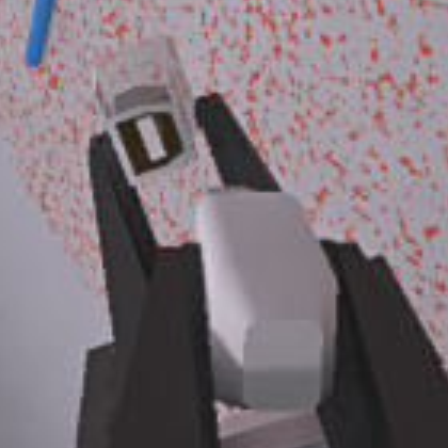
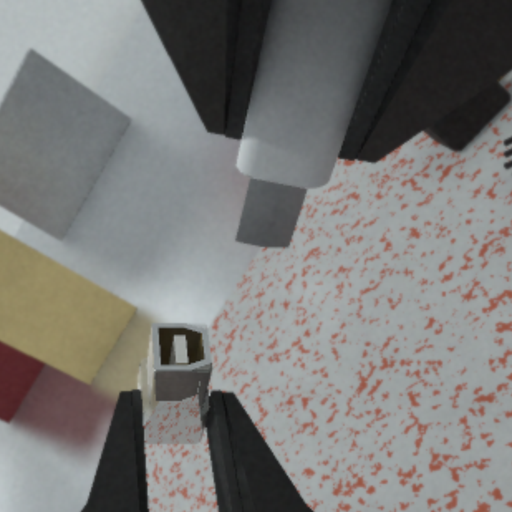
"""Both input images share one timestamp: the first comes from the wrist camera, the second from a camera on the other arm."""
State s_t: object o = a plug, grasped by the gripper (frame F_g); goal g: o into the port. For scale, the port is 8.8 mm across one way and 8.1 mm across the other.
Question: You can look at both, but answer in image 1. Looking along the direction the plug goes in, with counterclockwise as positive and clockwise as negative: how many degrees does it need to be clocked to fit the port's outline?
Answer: 19°

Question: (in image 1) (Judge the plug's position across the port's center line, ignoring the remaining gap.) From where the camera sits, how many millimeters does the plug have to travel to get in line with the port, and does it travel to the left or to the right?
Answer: 9 mm, to the left

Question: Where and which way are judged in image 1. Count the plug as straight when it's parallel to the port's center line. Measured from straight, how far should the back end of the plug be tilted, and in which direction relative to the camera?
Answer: 6°, away from the camera

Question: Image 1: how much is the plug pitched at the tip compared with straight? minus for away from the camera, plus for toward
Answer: -6°

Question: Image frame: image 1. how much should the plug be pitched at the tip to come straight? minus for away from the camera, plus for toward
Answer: +6°
